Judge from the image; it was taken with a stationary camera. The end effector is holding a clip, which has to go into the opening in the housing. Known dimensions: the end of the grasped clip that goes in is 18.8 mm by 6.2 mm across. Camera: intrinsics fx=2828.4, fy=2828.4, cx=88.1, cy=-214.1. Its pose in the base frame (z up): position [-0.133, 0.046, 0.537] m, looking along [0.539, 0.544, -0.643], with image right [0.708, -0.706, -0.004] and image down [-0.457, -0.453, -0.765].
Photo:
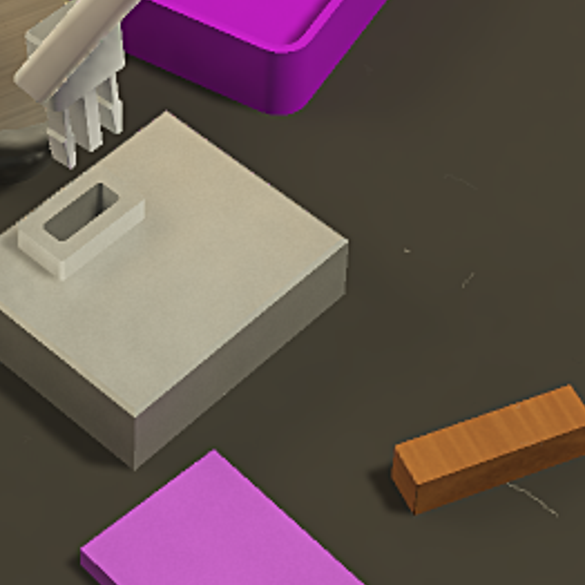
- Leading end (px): (87, 143)
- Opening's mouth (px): (81, 212)
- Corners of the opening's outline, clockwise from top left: (39, 226), (99, 181), (122, 197), (62, 243)
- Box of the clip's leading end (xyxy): [52, 119, 122, 168]
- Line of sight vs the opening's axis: 41 degrees
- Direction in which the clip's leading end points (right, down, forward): [0.09, 0.82, 0.57]
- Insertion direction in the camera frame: [0.00, 0.77, 0.64]
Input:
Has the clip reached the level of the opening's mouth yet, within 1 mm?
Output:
No
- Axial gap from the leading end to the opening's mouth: 26 mm
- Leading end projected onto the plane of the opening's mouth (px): (88, 217)
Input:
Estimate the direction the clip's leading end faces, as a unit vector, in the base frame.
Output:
[0.00, -0.13, -0.99]
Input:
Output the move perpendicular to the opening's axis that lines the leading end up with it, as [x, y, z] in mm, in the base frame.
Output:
[0.1, 2.4, 0.0]
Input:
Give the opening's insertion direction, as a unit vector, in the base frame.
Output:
[0.00, 0.00, -1.00]
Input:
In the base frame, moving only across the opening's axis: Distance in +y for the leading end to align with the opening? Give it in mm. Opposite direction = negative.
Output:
2
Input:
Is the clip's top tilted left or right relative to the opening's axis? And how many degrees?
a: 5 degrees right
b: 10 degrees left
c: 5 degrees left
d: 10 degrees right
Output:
c
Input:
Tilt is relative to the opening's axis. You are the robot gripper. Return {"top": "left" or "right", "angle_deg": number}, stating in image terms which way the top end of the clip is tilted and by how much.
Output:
{"top": "left", "angle_deg": 5}
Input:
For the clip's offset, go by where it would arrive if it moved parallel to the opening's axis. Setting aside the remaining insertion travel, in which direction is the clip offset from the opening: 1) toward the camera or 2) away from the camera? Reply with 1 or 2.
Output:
1
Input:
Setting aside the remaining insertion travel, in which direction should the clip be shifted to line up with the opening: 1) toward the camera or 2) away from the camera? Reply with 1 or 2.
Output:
2
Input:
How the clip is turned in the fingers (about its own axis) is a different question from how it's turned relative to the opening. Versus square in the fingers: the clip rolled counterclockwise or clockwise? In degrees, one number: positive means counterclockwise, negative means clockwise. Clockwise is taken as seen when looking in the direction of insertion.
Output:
-15
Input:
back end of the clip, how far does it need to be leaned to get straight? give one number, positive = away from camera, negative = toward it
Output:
-5°
